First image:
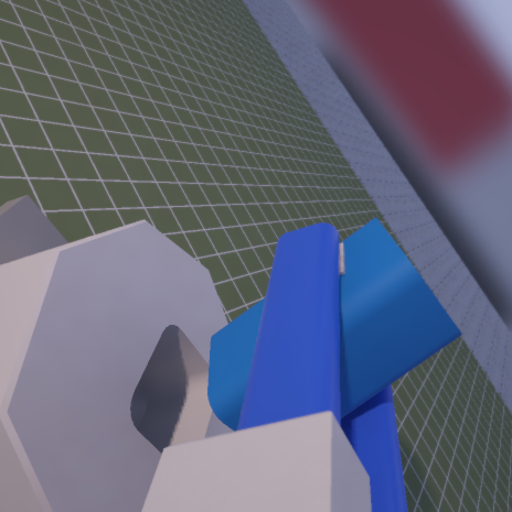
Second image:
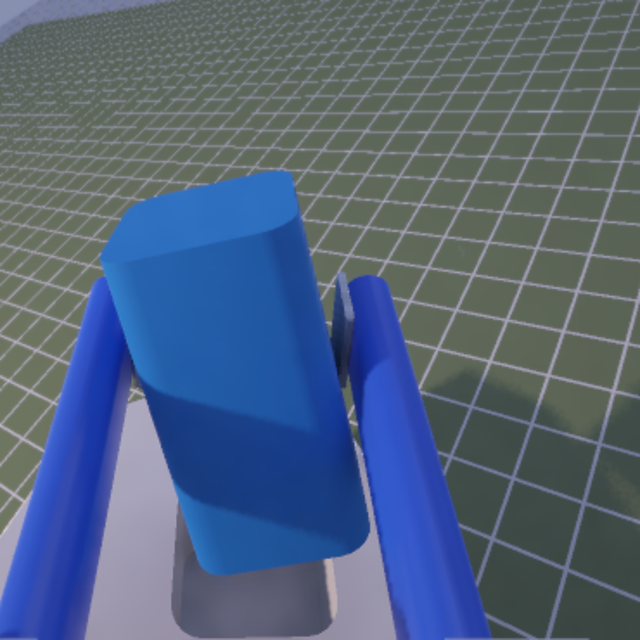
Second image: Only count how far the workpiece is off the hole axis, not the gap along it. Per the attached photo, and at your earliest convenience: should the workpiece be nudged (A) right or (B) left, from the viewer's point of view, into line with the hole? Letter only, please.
B
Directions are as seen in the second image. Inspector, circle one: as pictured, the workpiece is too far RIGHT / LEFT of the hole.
Right
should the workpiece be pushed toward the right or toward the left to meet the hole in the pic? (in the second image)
toward the left
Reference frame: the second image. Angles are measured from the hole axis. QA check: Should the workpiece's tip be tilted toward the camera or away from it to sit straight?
The tip should be tilted 16° away from the camera.
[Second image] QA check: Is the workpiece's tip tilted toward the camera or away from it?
The tip is tilted 16° toward the camera.
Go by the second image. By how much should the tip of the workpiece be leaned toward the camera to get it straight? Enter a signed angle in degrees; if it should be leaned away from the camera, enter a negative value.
-16°
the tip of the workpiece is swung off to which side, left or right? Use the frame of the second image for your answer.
right
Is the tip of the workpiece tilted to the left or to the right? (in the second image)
The tip is tilted to the right.
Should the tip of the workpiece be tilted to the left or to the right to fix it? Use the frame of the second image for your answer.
The tip should be tilted to the left.
